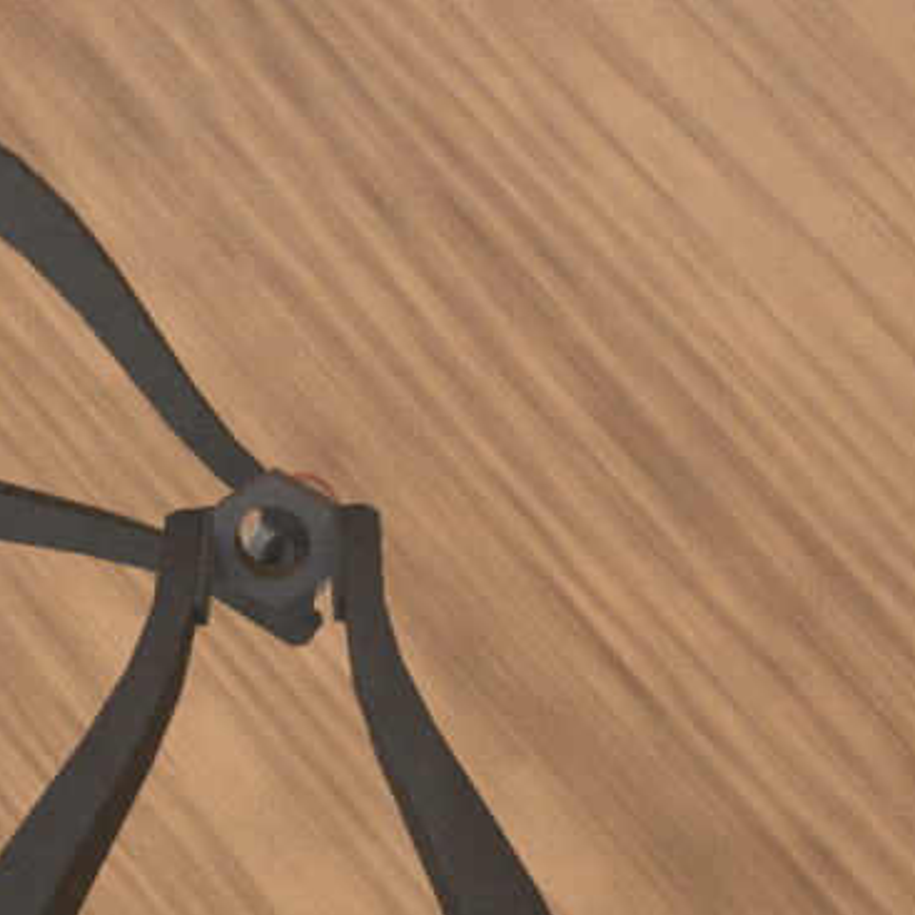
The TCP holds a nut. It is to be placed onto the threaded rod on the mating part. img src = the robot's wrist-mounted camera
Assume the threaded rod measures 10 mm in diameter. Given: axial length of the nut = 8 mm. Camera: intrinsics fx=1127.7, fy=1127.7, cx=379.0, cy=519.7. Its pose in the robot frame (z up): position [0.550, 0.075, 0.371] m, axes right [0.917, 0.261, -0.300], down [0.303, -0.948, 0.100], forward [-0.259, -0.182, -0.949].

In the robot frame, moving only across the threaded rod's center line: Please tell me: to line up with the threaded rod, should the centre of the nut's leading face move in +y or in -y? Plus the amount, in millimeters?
-y, 10.2 mm
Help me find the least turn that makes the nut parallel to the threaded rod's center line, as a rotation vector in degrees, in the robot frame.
[0, 0, 0]
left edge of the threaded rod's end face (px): (248, 598)
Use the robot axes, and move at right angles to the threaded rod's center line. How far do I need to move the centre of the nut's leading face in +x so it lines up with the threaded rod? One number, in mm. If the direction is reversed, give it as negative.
3.0
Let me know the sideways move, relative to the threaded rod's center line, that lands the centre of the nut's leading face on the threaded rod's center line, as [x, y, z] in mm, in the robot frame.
[3.0, -10.2, -1.1]
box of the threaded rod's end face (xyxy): [249, 566, 313, 629]
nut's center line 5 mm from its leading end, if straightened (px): (274, 538)
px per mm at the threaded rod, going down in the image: 6.6
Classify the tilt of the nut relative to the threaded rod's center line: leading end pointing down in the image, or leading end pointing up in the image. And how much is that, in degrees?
0°
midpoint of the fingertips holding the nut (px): (274, 514)
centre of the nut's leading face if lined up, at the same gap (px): (280, 602)
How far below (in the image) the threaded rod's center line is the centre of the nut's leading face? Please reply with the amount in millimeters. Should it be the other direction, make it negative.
-10.7
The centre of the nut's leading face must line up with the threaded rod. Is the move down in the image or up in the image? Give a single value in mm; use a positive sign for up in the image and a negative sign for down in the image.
-10.7
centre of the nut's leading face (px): (276, 530)
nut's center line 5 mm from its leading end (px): (274, 538)
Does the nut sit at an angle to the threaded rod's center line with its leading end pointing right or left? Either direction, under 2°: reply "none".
none
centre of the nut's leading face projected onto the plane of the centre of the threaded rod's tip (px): (277, 527)
